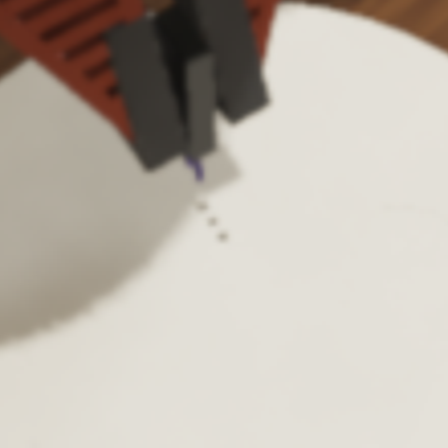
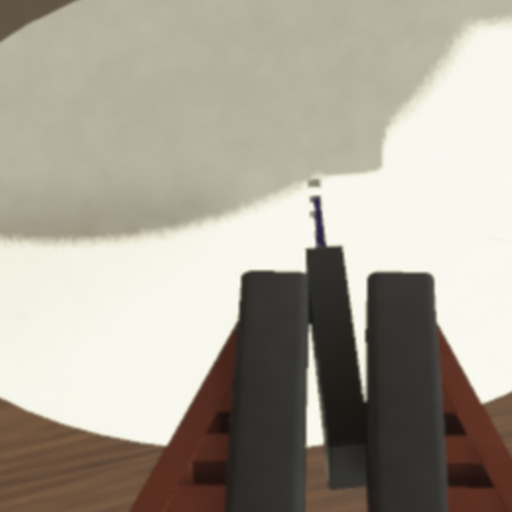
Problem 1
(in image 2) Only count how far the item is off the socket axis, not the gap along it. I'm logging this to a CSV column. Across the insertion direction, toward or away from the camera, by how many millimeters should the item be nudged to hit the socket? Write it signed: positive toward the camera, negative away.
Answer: -5.0
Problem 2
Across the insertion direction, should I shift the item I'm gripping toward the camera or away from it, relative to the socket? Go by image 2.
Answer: I should shift it away from the camera.
